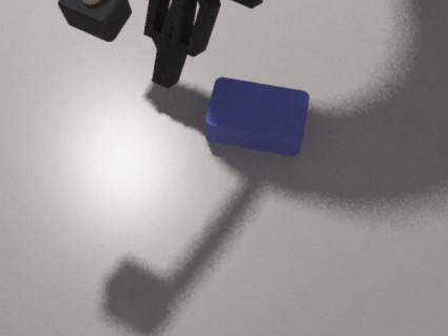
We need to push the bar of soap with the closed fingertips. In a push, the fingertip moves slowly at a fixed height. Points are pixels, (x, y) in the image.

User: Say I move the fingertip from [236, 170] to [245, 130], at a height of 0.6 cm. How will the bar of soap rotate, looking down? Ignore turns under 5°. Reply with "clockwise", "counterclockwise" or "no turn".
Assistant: clockwise
